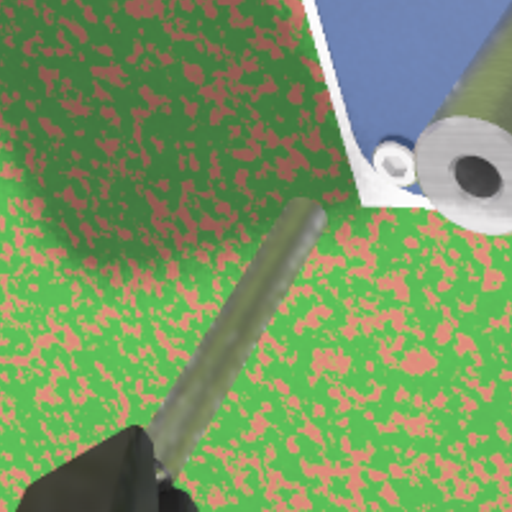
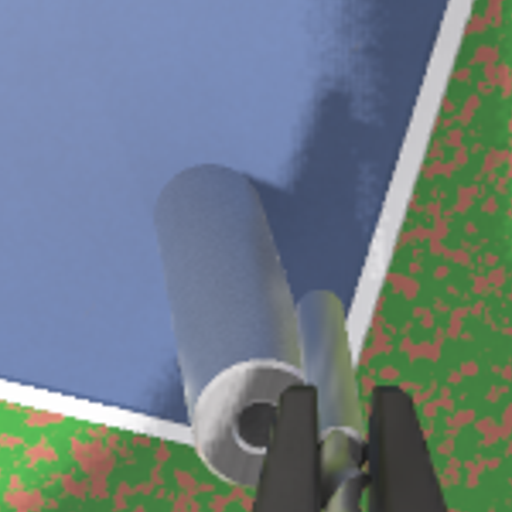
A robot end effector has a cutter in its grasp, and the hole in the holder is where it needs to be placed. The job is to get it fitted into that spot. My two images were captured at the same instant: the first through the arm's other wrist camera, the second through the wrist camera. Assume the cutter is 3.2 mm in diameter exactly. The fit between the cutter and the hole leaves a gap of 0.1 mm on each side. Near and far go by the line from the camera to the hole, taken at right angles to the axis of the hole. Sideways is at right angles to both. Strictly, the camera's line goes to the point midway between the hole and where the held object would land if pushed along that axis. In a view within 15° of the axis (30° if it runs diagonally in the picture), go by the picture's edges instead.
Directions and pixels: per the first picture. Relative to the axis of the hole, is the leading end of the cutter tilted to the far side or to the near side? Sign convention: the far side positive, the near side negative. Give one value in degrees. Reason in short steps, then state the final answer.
Leading end at [308, 212]
20 mm back along its center line: [185, 413]
If it were straight, that would be at [177, 393]
The difference has a component of 11.5 px to the far side
At about 10.47 px/mm, that's 11.5 / 10.47 = 1.1 mm
Its back end leans asin(1.1 / 20) = 3° that way, so its leading end points to the near side
=> -3
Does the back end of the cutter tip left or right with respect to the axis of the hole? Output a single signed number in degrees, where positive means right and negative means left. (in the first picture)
3
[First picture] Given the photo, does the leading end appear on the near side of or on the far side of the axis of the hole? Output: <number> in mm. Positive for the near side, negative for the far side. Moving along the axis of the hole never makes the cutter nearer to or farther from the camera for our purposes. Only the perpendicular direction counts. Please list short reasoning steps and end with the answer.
The first picture: leading end at [308, 212], hole at [475, 179]
The second picture: leading end at [319, 310], hole at [261, 427]
Let g be the gap along the axis, d the offset away from the first picture's camera, and s the offset to the right in the first picture
s ≈ -8.4 mm
In the first picture it looks 8.4 mm out along the axis: 0.65 g + 0.76 d + 0.04 s = 8.4
In the second picture it looks -6.5 mm out along the axis: 0.39 g - 0.87 d + 0.29 s = -6.5
Solving: g = 5.2 mm, d = 7.0 mm
=> -7.0
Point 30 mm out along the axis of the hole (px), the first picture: [298, 468]
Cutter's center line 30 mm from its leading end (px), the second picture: [344, 485]
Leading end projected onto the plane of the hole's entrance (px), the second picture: [310, 285]
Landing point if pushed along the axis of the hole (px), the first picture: [337, 172]
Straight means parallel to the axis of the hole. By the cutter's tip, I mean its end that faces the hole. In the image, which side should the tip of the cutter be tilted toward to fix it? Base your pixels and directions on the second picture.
Left
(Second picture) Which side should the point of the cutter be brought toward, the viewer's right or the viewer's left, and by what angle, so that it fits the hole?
The viewer's left, 4°
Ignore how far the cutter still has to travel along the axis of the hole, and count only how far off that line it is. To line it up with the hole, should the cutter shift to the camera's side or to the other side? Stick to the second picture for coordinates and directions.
the other side
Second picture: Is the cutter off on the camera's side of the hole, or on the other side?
the camera's side
